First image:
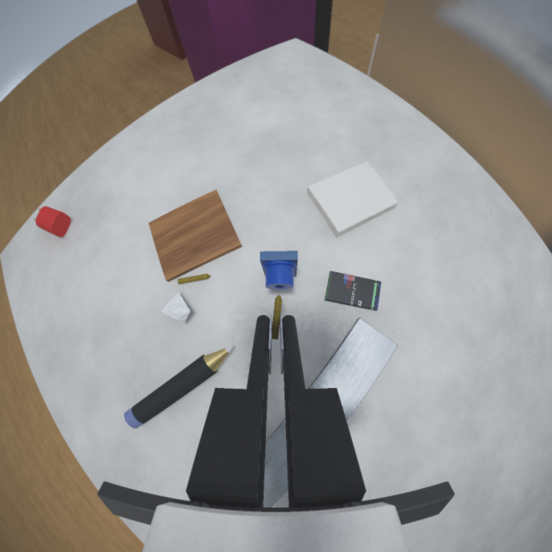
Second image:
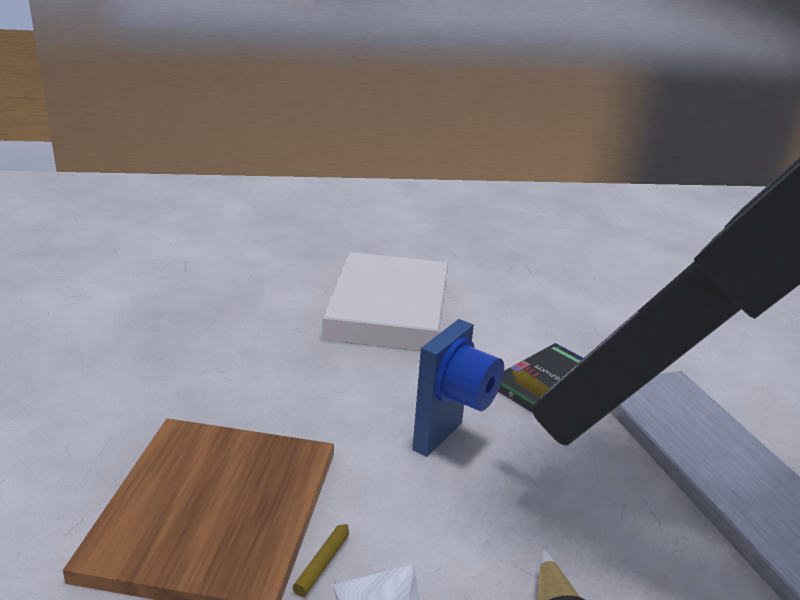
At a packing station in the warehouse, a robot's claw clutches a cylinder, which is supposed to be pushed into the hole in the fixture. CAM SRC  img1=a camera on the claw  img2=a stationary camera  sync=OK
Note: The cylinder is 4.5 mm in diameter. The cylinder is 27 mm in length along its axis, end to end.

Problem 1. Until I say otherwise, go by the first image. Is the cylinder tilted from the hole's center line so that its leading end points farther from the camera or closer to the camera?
closer

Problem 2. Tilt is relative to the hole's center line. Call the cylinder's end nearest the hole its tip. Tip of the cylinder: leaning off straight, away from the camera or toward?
Toward

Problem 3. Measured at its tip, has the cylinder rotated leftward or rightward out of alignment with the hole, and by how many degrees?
Rightward, 6°

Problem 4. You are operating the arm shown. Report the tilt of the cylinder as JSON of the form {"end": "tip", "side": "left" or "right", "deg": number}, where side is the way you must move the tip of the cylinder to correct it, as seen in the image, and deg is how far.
{"end": "tip", "side": "left", "deg": 6}

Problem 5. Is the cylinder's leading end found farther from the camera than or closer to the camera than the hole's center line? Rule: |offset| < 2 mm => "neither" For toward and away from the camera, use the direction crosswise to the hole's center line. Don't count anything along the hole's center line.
closer

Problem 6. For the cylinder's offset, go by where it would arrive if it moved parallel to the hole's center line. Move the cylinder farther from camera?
Yes

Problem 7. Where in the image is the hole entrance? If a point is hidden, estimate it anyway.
[279, 286]

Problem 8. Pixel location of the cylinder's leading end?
[279, 294]

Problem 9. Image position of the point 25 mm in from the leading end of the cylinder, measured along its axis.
[274, 335]

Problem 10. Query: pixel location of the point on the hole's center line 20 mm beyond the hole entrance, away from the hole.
[279, 317]

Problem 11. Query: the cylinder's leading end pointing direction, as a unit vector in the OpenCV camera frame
[0.10, -0.99, 0.10]

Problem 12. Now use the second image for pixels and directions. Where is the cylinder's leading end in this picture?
[512, 371]

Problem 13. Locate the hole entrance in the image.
[490, 385]

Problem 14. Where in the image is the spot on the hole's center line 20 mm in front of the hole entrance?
[546, 408]

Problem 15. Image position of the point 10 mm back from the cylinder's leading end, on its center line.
[538, 388]

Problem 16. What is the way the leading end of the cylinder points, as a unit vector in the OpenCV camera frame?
[-0.74, -0.49, 0.46]

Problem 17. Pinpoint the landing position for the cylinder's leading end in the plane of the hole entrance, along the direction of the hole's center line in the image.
[493, 364]

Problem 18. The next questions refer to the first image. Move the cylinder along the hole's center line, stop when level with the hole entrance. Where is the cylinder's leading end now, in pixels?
[279, 283]

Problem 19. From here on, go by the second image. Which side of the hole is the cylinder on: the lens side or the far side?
the lens side

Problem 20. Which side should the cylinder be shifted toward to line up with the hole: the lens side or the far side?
the far side
